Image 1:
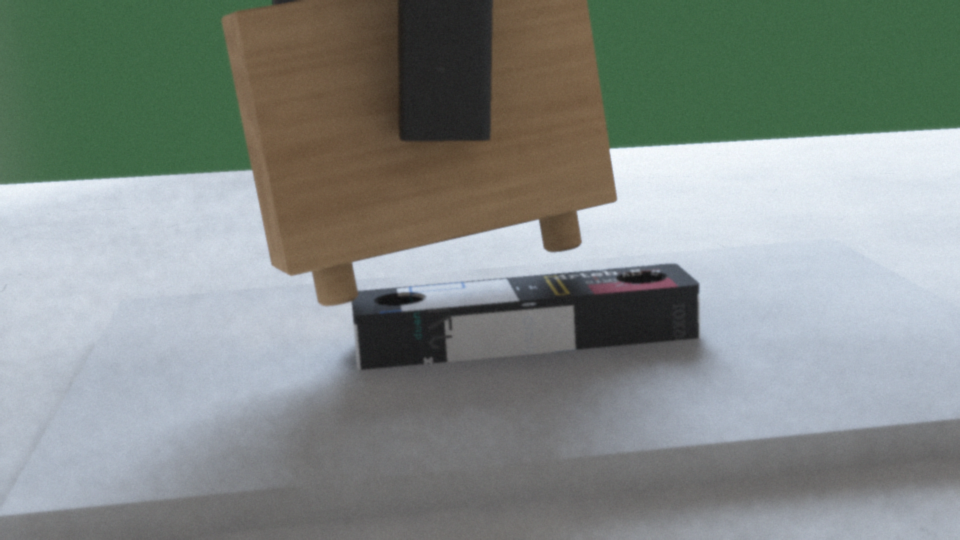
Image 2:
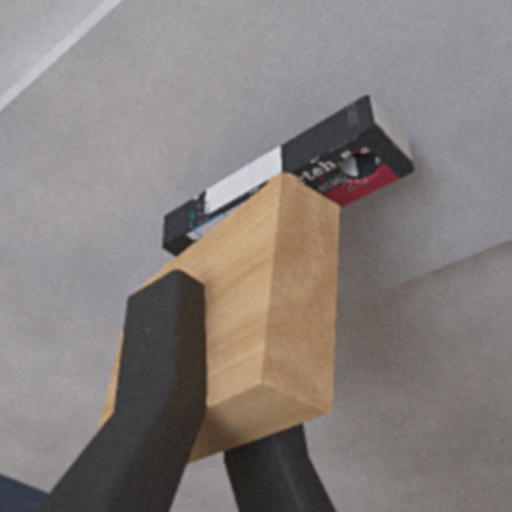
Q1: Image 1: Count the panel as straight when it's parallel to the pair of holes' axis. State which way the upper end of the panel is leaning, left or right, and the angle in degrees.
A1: Left, 6.2 degrees
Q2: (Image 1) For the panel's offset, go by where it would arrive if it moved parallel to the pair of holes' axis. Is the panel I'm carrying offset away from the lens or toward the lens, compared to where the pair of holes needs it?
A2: It's offset away from the lens.
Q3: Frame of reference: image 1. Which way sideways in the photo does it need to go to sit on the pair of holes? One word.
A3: right
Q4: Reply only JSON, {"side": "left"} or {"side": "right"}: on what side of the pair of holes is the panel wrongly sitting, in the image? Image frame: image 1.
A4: {"side": "left"}
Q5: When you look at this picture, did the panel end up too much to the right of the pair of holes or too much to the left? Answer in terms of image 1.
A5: left
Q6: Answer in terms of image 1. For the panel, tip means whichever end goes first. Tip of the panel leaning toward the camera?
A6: Yes
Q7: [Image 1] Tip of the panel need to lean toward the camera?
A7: No
